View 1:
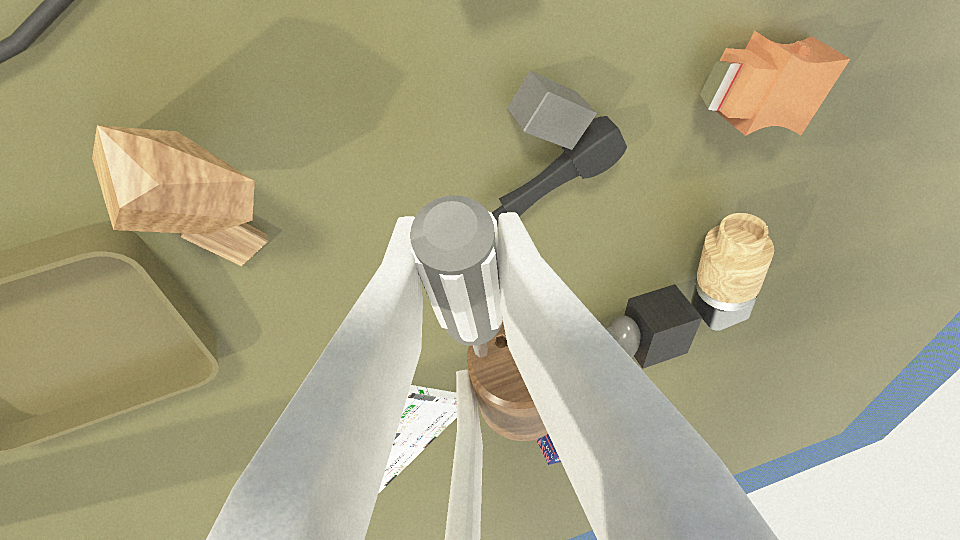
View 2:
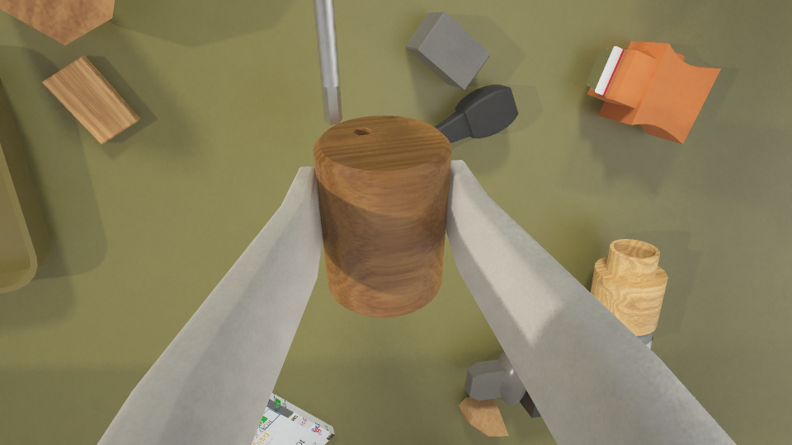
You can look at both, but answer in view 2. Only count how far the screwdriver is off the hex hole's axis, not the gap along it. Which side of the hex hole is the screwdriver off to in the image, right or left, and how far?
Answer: Left, 7.2 mm
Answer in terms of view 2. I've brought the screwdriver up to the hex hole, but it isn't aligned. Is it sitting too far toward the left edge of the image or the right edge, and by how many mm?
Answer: The left edge, 7.2 mm
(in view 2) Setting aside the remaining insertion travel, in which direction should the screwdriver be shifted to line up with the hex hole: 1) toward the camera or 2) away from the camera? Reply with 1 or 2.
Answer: 2
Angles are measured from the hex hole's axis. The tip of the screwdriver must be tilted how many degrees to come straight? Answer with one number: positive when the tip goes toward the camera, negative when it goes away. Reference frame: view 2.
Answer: +6.0°
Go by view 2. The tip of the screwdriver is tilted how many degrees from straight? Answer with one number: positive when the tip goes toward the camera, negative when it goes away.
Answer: -6.0°
